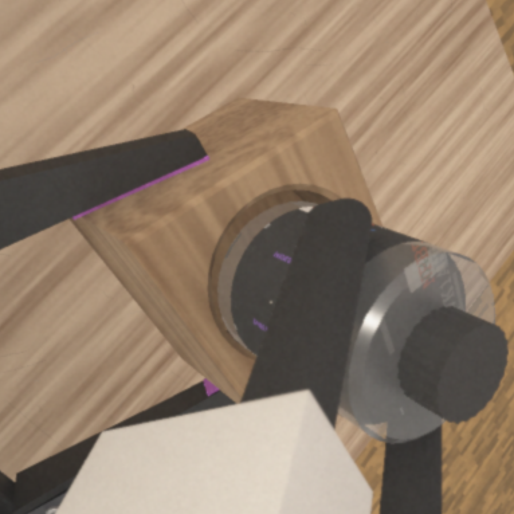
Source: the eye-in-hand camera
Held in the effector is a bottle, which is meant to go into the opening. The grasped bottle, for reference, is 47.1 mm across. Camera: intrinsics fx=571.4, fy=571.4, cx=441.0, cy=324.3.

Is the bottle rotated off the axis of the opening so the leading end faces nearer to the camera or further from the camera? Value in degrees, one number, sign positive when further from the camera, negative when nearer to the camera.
-1
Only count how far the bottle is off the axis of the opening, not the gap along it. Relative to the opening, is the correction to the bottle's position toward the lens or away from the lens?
Away from the lens
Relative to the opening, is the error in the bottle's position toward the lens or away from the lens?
Toward the lens
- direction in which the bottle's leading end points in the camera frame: [-0.72, -0.33, 0.61]
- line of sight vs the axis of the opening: 36°
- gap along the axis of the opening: 2.9 mm
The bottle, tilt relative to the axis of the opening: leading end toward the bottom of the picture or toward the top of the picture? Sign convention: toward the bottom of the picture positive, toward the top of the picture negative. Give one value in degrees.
-1
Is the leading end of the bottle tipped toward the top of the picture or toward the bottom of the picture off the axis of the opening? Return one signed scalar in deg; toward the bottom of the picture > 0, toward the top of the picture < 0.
-1
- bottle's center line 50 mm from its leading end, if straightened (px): (404, 333)
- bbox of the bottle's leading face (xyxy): [221, 207, 349, 348]
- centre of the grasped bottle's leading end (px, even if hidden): (291, 280)
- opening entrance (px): (298, 277)
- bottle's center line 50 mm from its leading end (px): (405, 339)
